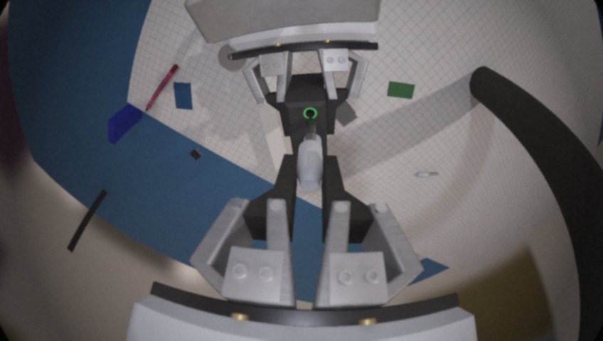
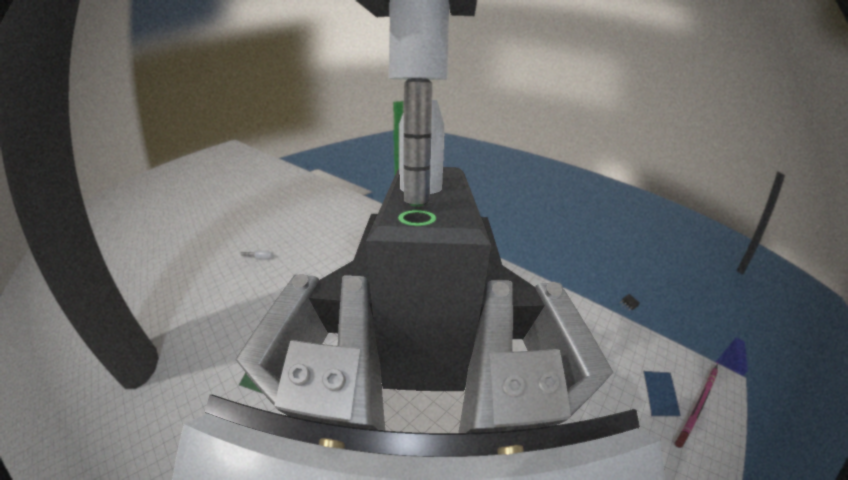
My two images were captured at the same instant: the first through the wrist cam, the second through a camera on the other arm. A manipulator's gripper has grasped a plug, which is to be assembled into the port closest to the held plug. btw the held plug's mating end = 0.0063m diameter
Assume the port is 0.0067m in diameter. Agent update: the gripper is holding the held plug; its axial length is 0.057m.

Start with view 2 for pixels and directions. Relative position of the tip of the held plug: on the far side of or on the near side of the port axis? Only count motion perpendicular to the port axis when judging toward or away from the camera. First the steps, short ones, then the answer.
View 2: tip at (416, 203), port at (417, 217)
View 1: tip at (311, 120), port at (310, 113)
Let g be the gap along the axis, d the offset away from view 2's camera, and s the offset to the right in view 2
s ≈ -0.1 mm
In view 2 it looks 3.6 mm out along the axis: 0.92 g + 0.4 d = 3.6
In view 1 it looks 5.0 mm out along the axis: 0.51 g + 0.85 d + 0.13 s = 5.0
Solving: g = 1.8 mm, d = 4.8 mm
=> far side
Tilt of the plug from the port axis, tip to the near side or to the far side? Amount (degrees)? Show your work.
If it were straight, the plug would be seen about 69° from end-on
It's seen about 69° from end-on
Its rear end leans 69 - 69 = 0°
=> 0 deg
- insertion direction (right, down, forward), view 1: [0.05, -0.72, 0.69]
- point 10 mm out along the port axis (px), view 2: (417, 176)
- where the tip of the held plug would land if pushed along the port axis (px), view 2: (416, 210)
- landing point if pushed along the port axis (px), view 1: (311, 119)
